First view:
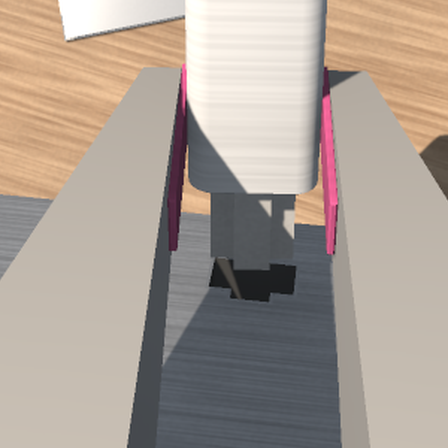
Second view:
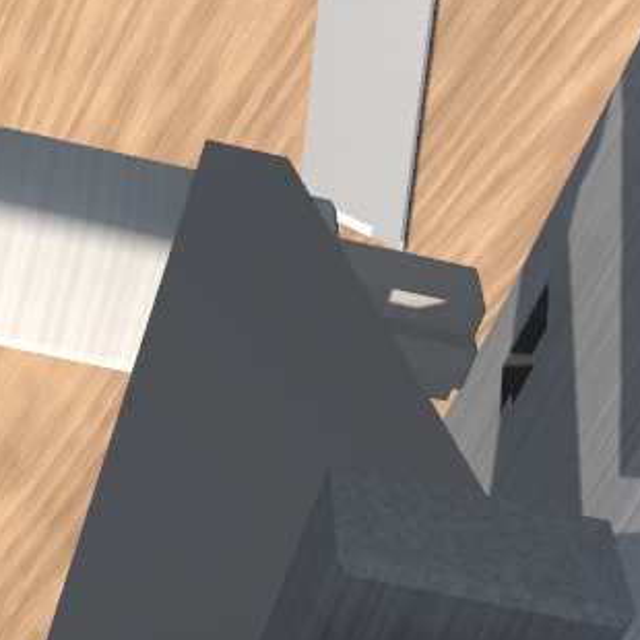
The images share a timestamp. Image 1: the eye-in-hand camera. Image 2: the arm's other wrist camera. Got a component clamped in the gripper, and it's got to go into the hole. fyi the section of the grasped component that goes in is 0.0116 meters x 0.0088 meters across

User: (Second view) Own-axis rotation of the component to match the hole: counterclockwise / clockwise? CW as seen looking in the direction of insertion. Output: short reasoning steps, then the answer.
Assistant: Across its tip, its midline runs from [444, 379] to [482, 288]
Matched to the hole, that would run from [443, 376] to [483, 292]
So it's rolled about 5° counterclockwise
Answer: Clockwise
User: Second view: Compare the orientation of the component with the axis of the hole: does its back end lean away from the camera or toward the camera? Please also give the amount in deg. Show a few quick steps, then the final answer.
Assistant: If it were straight, the component would be seen about 79° from end-on
It's seen about 73° from end-on
Its back end leans 79 - 73 = 6° toward the camera, so its tip points away from the camera
Answer: Toward, 6°
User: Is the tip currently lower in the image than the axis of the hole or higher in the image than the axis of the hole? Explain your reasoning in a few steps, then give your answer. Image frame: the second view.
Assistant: Tip at [463, 335], hole at [524, 347]
Gap along the axis ≈ 6.1 mm
Pushed straight in, it lands at [522, 355]
Its miss has a component of 8.1 px down in the image
Scale that way ≈ 10.28 px/mm
Offset = 8.1 / 10.28 = 0.8 mm
Answer: Lower
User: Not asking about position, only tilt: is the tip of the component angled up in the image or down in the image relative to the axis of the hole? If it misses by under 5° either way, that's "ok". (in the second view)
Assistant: Up
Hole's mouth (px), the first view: [253, 276]
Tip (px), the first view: [252, 243]
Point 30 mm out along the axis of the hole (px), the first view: [263, 92]
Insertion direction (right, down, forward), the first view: [-0.04, 0.93, 0.36]
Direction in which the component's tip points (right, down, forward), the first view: [-0.01, 0.86, 0.50]
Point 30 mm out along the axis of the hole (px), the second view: [233, 247]
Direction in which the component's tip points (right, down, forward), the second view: [0.97, 0.22, 0.10]
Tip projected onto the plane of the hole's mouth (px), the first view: [250, 279]
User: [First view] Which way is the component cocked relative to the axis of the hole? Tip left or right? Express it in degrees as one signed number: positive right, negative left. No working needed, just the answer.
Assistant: +2
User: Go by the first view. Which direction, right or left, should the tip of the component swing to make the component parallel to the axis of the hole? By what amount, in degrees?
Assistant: Left, 2°
